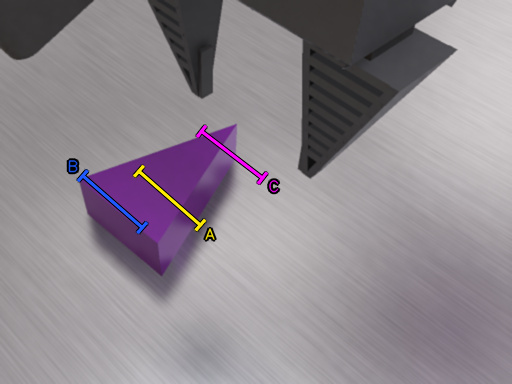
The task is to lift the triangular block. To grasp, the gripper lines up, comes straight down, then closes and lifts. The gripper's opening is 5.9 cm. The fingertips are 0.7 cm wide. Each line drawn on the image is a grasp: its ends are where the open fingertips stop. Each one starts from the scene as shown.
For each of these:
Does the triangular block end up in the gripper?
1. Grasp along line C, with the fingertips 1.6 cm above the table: Yes
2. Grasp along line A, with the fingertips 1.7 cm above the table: Yes
